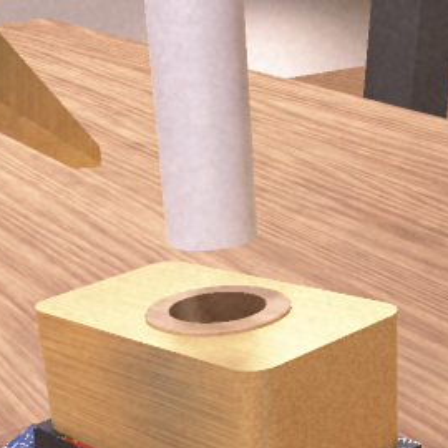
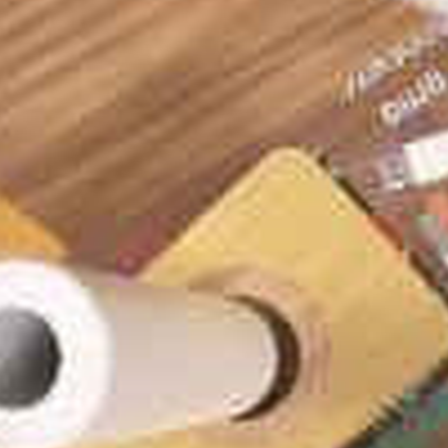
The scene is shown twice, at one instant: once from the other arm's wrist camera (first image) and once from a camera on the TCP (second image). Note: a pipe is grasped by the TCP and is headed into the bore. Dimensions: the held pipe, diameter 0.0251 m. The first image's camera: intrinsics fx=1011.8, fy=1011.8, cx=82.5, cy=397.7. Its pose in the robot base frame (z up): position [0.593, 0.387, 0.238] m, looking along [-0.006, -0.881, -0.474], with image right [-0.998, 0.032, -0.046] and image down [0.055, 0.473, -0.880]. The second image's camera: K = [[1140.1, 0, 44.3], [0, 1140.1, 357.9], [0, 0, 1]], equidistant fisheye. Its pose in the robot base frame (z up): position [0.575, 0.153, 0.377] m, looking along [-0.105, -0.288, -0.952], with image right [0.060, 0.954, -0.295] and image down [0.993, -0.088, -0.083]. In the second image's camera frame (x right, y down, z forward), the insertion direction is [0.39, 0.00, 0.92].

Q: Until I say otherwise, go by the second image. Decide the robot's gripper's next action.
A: It's lined up and straight, so slide it straight in.
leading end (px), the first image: (212, 238)
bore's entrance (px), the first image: (217, 306)
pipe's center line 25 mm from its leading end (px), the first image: (205, 147)
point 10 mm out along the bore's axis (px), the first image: (214, 273)
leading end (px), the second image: (218, 358)
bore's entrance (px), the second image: (239, 358)
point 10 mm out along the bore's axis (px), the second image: (229, 358)
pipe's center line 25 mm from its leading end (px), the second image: (185, 358)
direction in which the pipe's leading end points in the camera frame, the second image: [0.39, 0.00, 0.92]
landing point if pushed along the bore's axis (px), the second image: (239, 358)
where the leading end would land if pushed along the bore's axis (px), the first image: (217, 306)
